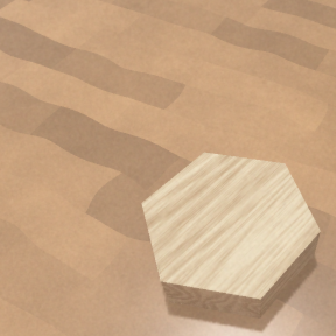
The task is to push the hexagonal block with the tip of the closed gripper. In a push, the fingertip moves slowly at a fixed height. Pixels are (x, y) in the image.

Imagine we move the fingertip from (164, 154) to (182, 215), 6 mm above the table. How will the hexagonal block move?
It slides, and turns counterclockwise by about 10° (seen from above).
